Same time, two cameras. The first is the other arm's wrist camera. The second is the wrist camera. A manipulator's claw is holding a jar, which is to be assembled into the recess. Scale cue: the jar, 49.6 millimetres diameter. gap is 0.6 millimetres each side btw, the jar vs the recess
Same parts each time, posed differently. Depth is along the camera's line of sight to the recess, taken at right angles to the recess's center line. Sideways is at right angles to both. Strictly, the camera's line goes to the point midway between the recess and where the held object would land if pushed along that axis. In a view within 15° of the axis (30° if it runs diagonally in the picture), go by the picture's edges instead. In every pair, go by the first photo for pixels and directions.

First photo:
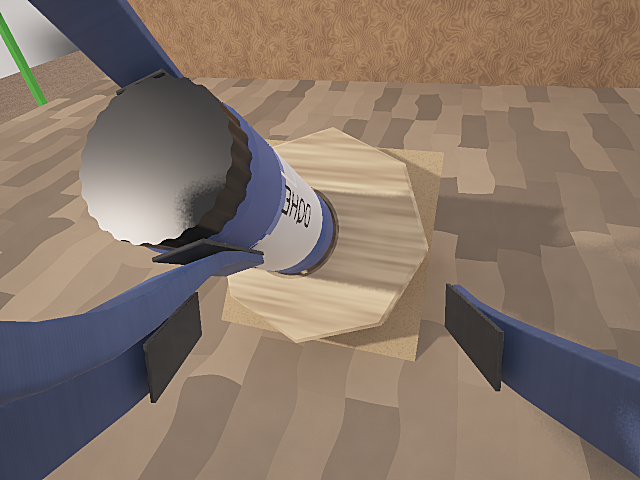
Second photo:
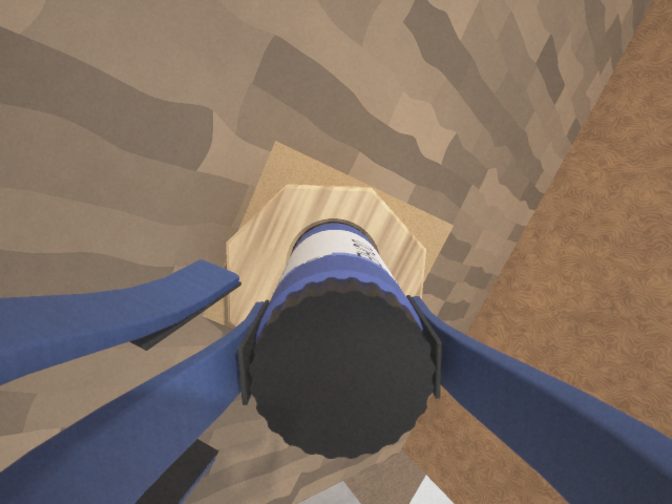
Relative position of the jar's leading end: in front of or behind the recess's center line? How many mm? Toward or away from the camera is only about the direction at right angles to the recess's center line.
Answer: 0.5 mm behind
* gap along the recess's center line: 0.3 mm

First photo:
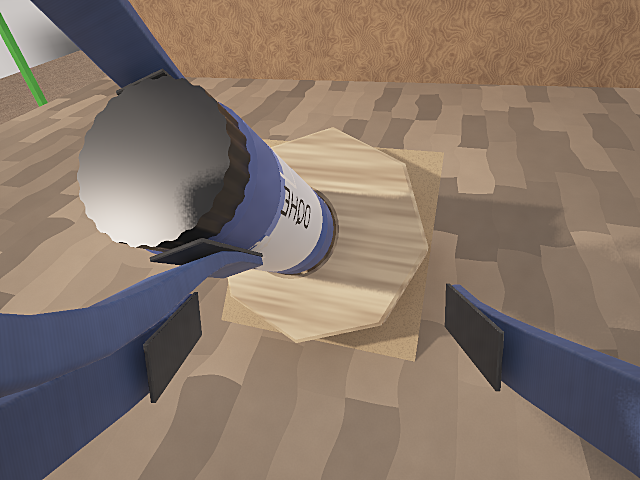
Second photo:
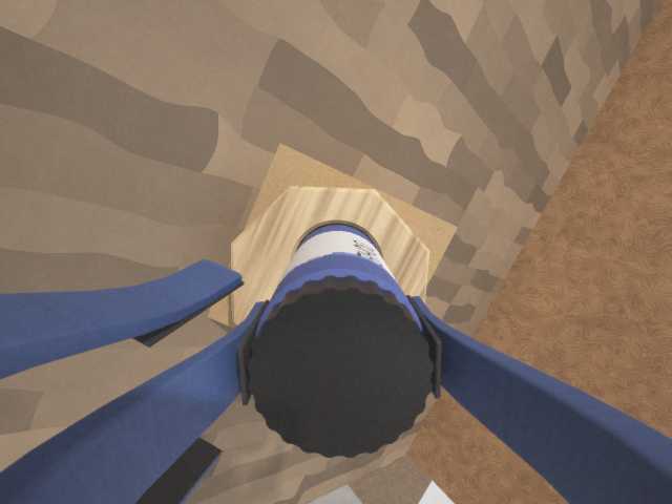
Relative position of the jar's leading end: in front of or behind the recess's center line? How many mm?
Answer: 0.0 mm
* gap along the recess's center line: 0.8 mm

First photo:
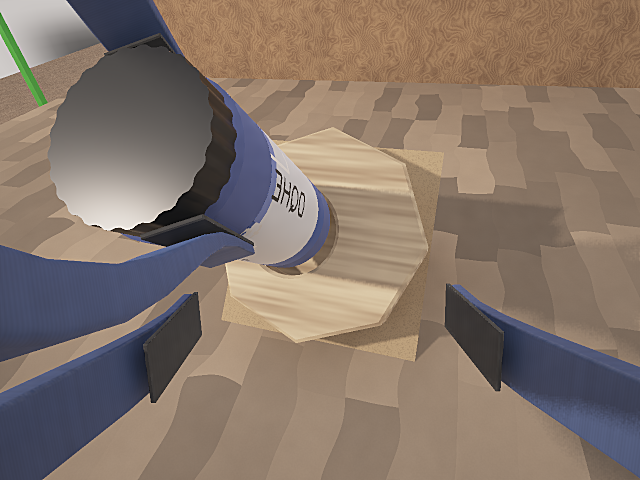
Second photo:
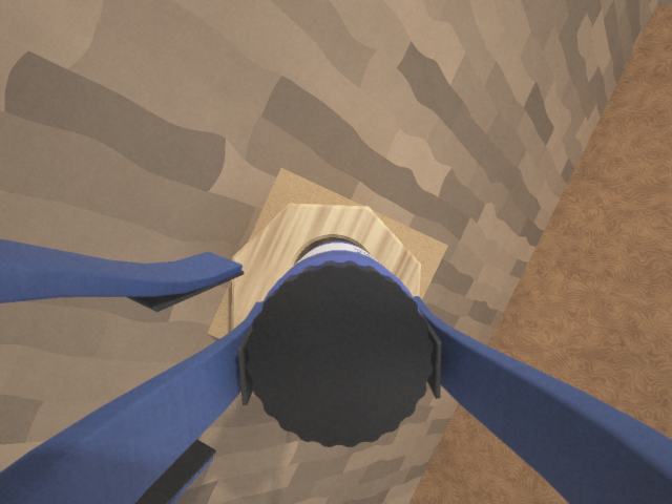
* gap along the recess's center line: 10.1 mm

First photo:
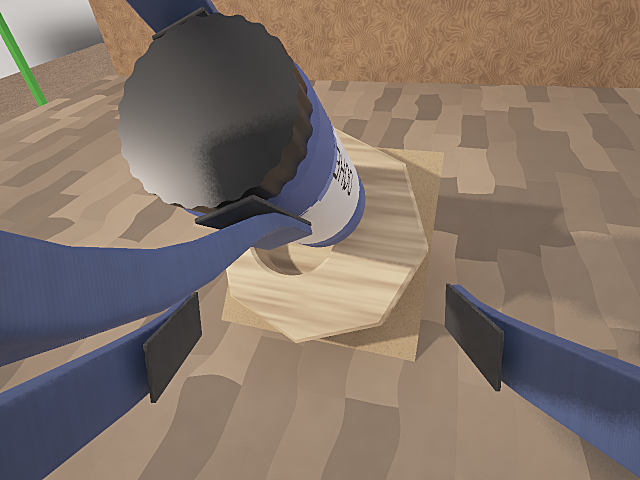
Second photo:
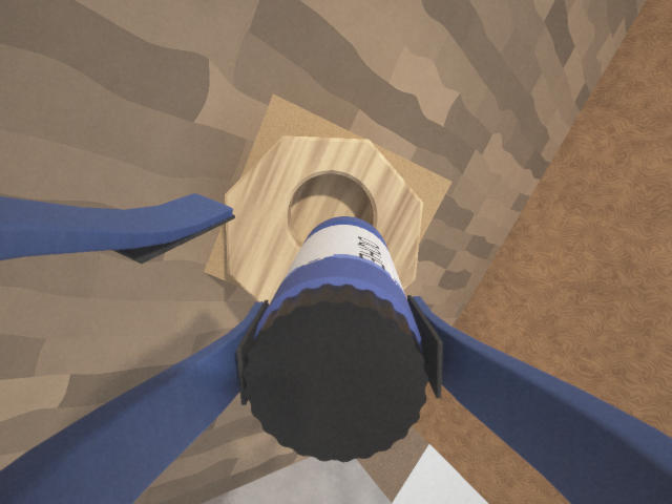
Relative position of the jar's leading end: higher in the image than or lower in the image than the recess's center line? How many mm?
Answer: 13.5 mm higher
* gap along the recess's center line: 9.5 mm

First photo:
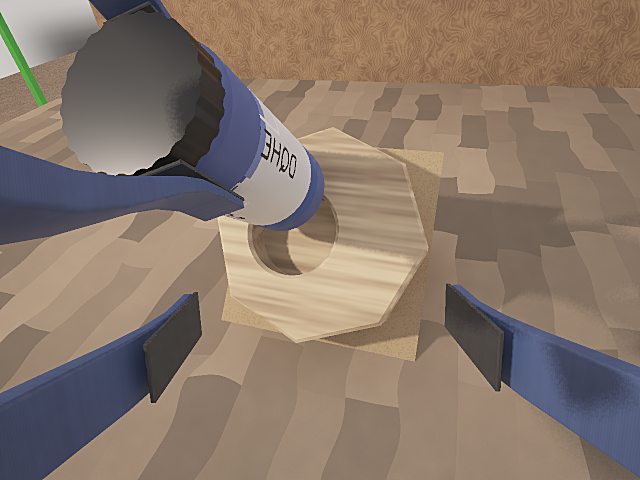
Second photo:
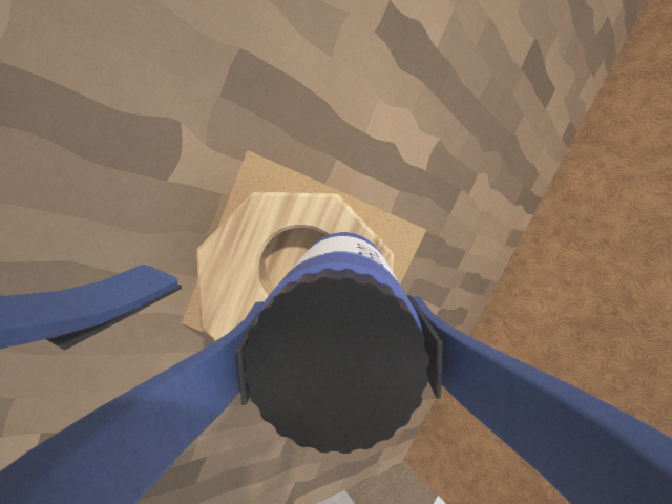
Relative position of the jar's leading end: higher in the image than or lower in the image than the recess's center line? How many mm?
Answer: 24.3 mm higher
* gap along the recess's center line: 2.0 mm
